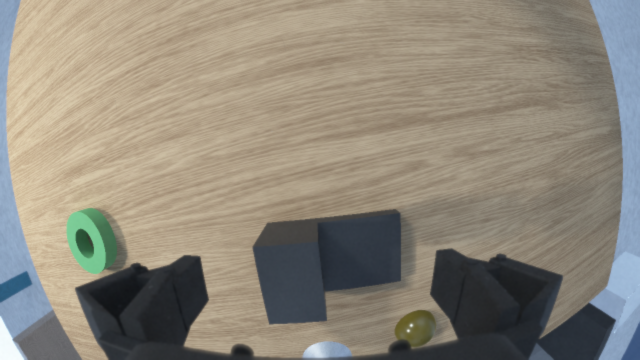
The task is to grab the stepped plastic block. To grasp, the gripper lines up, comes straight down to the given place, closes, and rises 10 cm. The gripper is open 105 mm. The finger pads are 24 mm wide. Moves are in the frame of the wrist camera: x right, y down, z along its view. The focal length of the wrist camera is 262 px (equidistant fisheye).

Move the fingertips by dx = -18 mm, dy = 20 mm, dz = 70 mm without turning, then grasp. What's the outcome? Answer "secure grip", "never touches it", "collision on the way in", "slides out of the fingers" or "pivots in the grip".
secure grip

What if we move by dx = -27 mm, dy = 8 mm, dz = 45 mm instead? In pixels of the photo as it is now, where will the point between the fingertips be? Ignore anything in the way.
[275, 266]

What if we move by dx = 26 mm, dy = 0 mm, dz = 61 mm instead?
[359, 247]

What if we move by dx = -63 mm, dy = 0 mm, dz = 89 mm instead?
[238, 236]

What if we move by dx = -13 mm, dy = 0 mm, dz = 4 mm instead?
[290, 279]

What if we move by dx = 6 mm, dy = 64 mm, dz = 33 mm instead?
[329, 352]

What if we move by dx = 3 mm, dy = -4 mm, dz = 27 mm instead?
[325, 255]

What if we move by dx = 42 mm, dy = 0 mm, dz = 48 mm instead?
[386, 251]

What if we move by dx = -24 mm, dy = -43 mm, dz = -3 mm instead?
[258, 182]
